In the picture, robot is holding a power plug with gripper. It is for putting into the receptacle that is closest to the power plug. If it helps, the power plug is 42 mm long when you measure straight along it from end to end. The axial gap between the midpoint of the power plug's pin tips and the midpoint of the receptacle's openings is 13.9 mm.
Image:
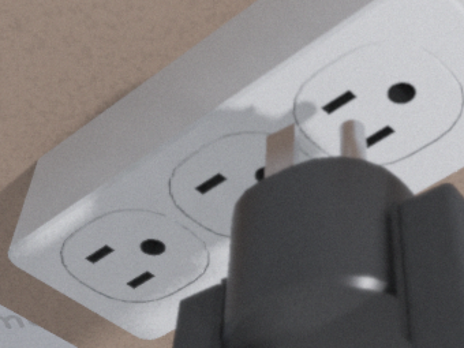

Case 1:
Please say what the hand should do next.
Swing the power plug's rear end 2.0° toward the camera, pivoting on its tip. Turn it 6.7° counterclockwise, as seen from its rear end. Move the power plug 10.7 mm right and 5.7 mm away from the camera. Then push it straight in.
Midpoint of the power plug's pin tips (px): (325, 139)
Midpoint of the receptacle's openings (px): (378, 107)
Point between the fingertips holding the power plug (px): (327, 263)
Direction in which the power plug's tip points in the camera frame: [-0.02, -0.63, 0.77]
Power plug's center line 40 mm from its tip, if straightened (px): (330, 327)
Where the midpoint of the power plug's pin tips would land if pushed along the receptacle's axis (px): (323, 89)
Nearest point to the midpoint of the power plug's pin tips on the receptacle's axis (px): (383, 157)
